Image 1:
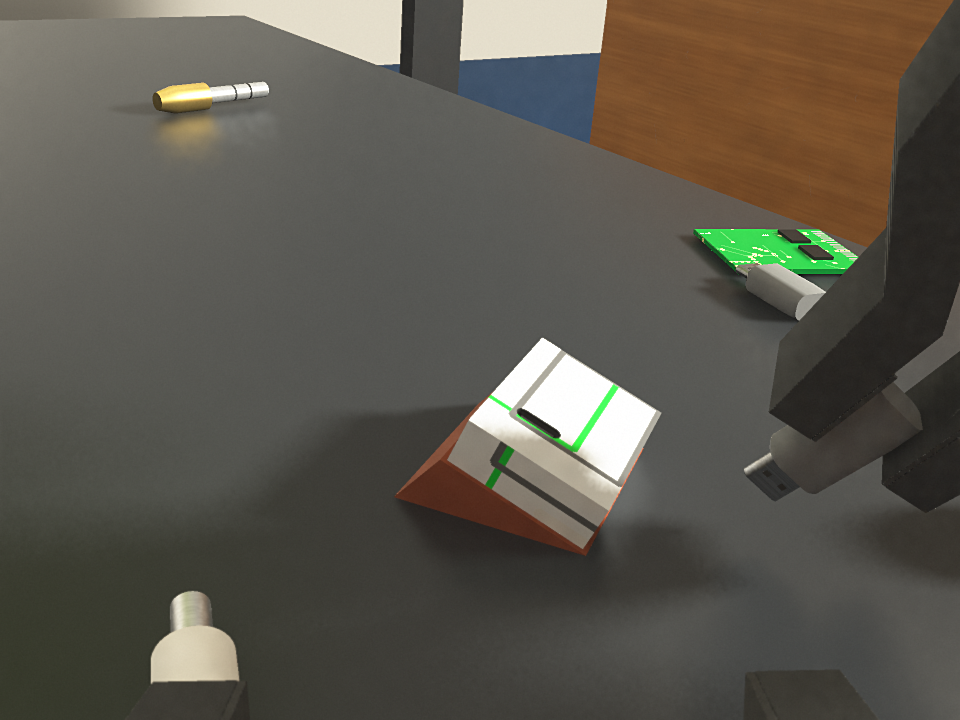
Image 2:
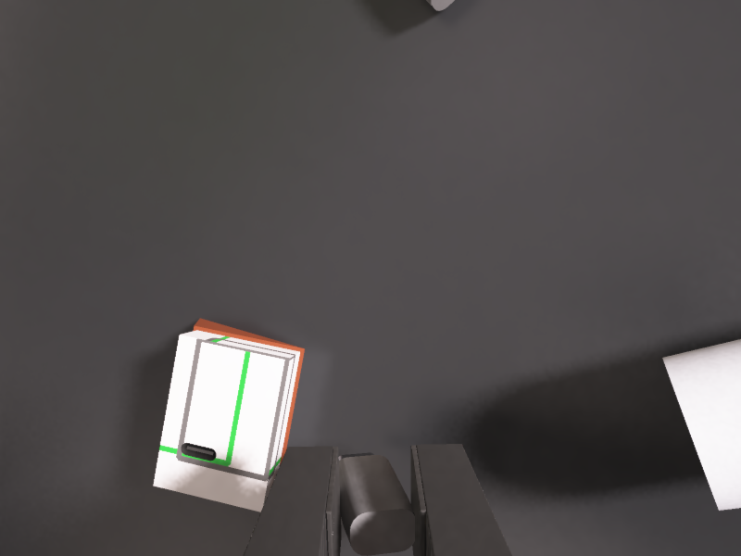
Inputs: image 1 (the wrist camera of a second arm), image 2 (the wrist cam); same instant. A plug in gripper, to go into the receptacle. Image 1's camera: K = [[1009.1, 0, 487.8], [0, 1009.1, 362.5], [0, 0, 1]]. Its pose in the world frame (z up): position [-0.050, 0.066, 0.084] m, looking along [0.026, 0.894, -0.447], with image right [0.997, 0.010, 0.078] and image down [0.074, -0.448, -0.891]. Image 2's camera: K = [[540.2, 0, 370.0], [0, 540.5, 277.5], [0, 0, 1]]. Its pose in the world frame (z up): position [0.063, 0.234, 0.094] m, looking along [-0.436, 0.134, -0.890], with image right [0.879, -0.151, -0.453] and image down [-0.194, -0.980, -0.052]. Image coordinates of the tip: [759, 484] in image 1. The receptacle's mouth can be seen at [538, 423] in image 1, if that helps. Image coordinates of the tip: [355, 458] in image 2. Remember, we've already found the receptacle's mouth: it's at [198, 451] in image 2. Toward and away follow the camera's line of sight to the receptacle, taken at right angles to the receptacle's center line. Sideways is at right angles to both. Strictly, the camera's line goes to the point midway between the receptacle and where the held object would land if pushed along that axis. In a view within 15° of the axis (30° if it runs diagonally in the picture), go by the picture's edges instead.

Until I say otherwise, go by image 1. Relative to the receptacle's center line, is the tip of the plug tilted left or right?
Left

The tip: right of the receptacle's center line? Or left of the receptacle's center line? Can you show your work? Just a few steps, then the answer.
Tip at [759, 484], receptacle at [538, 423]
Gap along the axis ≈ 7.5 mm
Pushed straight in, it lands at [736, 514]
Its miss has a component of 214.4 px right
Scale that way ≈ 5.84 px/mm
Offset = 214.4 / 5.84 = 36.7 mm
Answer: Right

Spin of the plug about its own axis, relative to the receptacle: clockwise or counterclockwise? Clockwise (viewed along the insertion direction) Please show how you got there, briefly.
Across its tip, its midline runs from [743, 470] to [775, 499]
Matched to the receptacle, that would run from [743, 467] to [775, 502]
So it's rolled about 11° counterclockwise
Answer: Counterclockwise

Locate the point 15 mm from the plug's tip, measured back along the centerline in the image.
[831, 441]

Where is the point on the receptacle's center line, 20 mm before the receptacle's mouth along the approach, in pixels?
[591, 334]

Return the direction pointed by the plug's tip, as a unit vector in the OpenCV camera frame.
[-0.63, 0.54, 0.56]

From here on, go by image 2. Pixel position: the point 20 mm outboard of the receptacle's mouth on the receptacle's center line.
[155, 485]

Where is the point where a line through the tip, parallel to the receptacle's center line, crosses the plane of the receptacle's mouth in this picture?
[360, 447]
